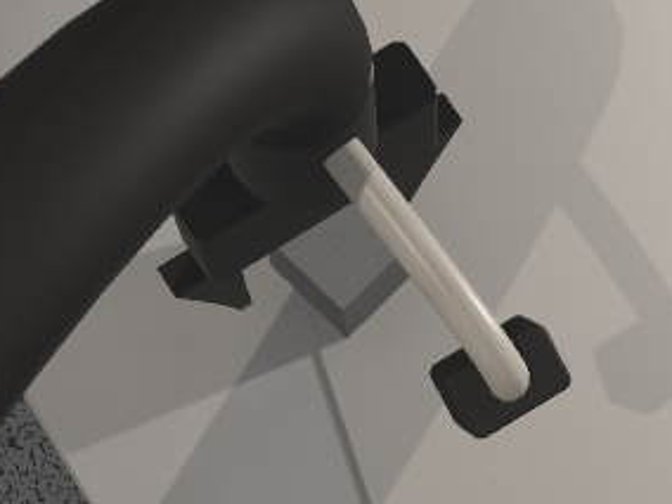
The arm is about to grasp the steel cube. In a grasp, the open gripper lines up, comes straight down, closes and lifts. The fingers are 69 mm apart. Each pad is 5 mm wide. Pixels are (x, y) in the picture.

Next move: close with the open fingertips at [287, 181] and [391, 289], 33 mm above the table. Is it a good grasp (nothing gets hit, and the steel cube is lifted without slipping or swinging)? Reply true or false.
true
